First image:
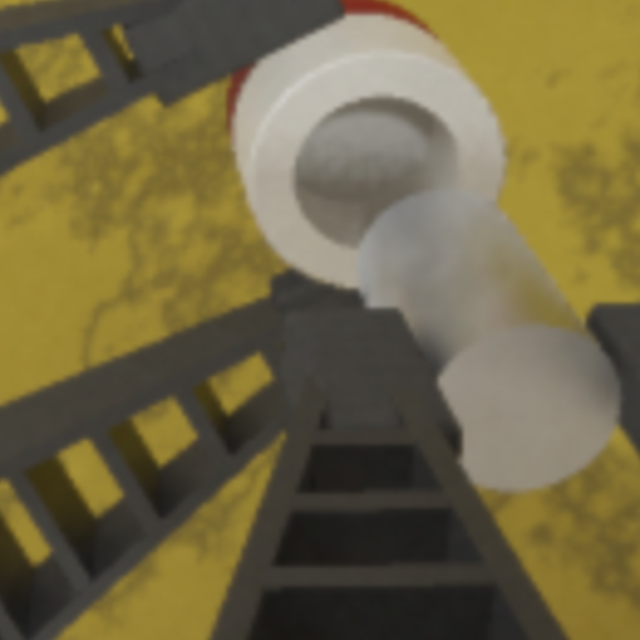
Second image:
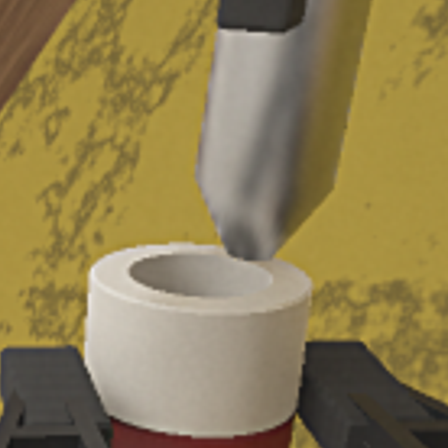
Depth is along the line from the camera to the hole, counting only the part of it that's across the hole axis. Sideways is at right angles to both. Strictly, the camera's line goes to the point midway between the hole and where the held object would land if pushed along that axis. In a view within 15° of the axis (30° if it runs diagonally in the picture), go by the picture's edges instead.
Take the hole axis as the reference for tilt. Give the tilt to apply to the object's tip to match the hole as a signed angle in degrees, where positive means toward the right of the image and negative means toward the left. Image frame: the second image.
+3°
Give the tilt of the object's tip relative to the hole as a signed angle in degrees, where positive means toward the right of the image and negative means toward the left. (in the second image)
-3°
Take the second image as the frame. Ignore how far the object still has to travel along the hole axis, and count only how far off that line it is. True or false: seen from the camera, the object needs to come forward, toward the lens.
True
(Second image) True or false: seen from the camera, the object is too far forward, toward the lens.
False
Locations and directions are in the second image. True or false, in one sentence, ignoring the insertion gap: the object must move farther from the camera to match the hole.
False, it must not move farther from the camera.
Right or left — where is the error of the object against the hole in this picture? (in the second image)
Right
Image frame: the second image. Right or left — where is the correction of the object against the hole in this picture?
Left
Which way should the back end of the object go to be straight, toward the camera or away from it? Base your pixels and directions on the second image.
Toward the camera, by 2°.
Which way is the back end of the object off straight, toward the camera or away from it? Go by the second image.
Away from the camera, by 2°.
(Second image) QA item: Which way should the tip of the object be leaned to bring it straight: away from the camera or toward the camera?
The tip should be leaned 2° away from the camera.
